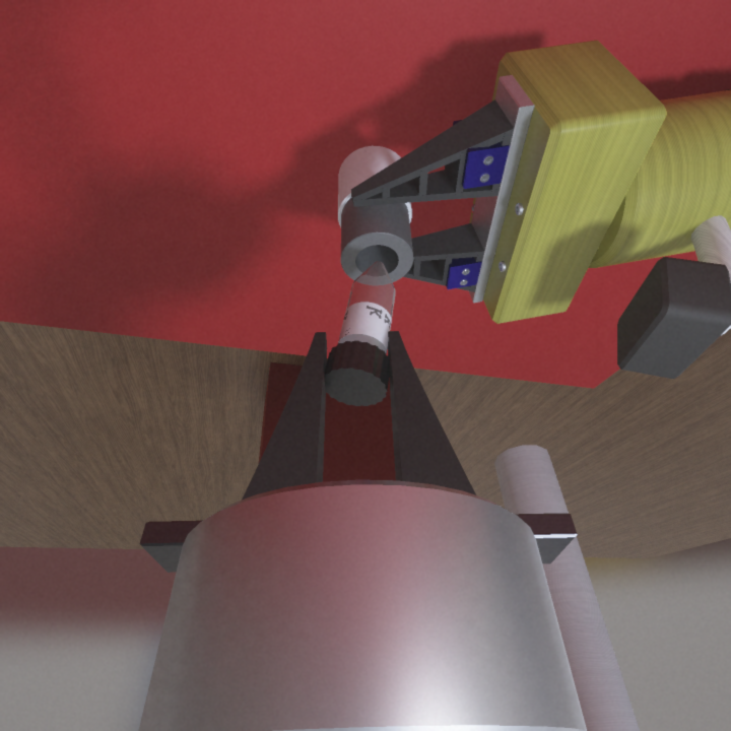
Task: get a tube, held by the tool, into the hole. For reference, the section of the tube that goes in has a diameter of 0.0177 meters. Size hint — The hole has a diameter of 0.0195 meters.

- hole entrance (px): (377, 261)
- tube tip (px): (378, 265)
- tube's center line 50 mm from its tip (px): (360, 357)
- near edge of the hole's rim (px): (376, 244)
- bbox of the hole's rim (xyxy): [355, 244, 398, 276]
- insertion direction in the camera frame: [-0.02, -0.84, 0.54]
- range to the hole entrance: 21.2 cm
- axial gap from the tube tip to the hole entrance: 11.9 mm
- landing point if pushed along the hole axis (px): (377, 245)
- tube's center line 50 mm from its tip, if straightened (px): (383, 366)
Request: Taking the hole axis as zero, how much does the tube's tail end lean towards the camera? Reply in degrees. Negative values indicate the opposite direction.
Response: 6
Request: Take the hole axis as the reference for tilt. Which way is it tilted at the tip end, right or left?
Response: right
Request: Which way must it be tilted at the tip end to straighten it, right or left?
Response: left
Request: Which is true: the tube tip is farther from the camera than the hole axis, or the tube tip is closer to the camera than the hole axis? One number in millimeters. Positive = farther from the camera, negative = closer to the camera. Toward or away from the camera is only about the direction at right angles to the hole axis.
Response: -9.4
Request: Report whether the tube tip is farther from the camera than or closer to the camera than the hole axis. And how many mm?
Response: closer, 9.4 mm
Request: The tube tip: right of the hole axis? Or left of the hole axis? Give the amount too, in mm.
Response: right, 0.6 mm
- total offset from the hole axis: 9.4 mm
